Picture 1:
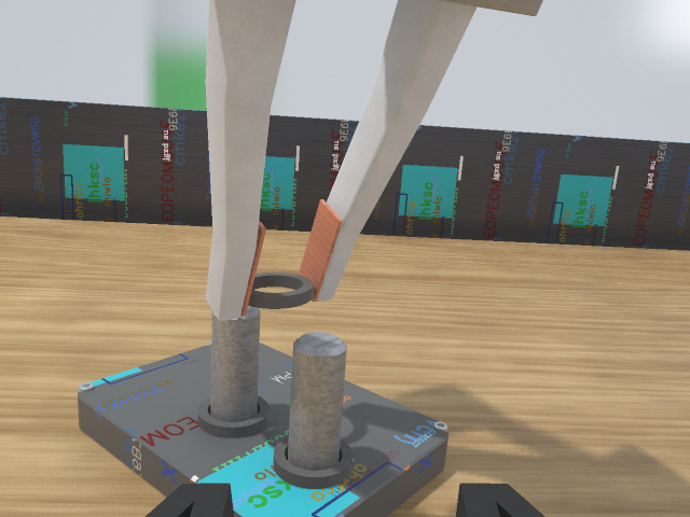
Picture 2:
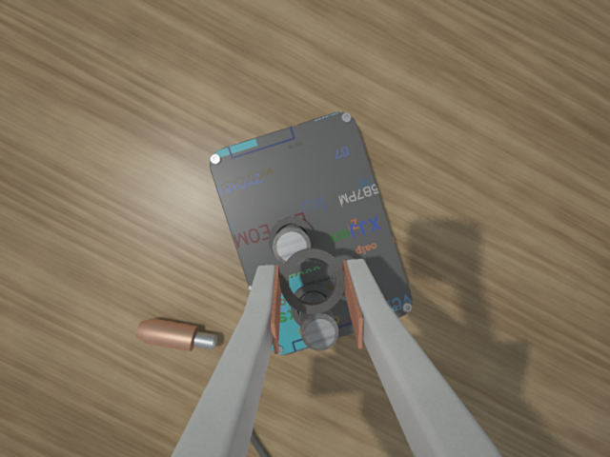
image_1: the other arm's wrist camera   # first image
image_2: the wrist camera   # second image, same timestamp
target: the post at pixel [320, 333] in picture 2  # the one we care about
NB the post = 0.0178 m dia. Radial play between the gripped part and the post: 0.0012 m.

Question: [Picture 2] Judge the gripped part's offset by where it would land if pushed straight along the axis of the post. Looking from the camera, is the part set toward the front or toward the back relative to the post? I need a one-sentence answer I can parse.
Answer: It is set toward the front.
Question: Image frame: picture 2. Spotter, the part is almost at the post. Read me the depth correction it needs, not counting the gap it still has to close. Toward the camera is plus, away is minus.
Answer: -26.9 mm
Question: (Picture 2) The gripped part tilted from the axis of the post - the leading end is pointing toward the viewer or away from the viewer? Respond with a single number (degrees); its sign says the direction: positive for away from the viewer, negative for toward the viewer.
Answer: +1
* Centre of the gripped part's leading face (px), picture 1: (274, 295)
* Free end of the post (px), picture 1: (320, 339)
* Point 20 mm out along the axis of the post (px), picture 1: (324, 281)
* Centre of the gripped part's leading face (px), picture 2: (311, 279)
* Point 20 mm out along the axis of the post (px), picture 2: (324, 352)
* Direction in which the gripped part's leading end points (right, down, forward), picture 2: [0.01, -0.01, 1.00]
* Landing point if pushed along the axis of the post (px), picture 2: (310, 276)
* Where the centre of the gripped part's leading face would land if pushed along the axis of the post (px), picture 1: (273, 315)
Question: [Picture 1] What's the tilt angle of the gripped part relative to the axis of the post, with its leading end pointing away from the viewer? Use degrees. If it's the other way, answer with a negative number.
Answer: +1
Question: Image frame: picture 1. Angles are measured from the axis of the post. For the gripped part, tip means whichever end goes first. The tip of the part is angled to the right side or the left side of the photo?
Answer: It is angled to the right side.
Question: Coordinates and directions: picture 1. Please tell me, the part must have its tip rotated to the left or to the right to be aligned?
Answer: To the left.
